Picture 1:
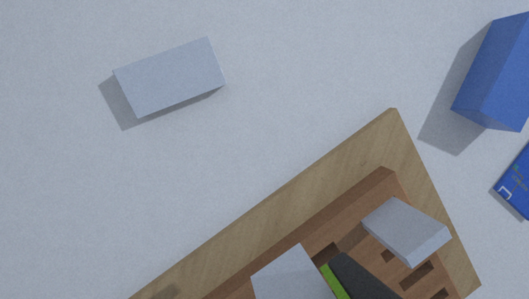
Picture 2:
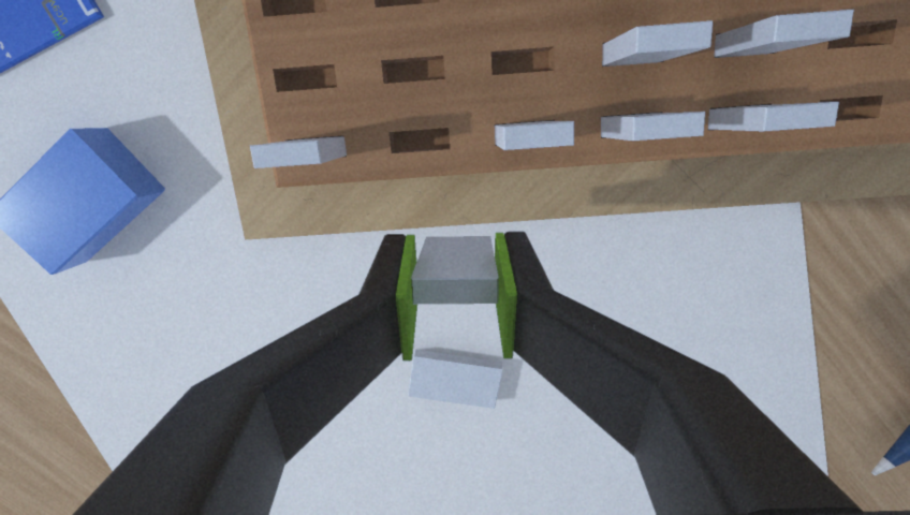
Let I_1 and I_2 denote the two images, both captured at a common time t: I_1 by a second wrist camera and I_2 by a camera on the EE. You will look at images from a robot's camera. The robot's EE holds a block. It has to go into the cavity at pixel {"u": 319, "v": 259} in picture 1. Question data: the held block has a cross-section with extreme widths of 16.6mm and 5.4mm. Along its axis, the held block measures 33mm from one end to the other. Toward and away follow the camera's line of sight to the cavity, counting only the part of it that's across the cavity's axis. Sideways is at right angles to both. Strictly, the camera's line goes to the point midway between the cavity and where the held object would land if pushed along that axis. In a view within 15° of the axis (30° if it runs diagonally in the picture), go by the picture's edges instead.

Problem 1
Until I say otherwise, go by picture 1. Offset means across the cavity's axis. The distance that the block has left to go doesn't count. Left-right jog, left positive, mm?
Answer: -12.4 mm
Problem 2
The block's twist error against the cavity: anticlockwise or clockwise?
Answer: The twist error is clockwise.
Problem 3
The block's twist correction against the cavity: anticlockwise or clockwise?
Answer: The twist correction is anticlockwise.
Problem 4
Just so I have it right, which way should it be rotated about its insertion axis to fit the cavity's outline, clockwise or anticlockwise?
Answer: Anticlockwise
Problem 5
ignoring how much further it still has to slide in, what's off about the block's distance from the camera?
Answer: it's too close
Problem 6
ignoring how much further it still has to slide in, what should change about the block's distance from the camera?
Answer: make it farther
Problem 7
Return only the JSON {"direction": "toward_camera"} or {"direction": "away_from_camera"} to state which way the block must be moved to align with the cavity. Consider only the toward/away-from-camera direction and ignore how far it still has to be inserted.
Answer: {"direction": "away_from_camera"}
